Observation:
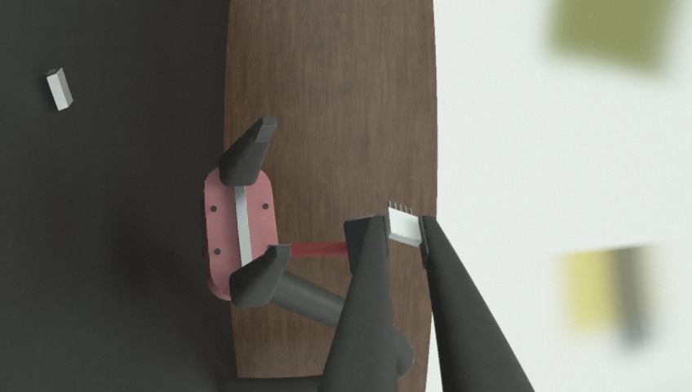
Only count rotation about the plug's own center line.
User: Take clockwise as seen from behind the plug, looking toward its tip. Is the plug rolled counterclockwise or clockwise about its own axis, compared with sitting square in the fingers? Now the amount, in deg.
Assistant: clockwise, 23°

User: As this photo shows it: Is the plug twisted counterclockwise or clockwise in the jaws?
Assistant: clockwise

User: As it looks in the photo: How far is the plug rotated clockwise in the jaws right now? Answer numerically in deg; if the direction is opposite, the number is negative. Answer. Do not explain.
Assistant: 23

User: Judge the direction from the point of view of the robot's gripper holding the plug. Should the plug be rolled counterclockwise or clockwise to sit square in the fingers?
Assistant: counterclockwise
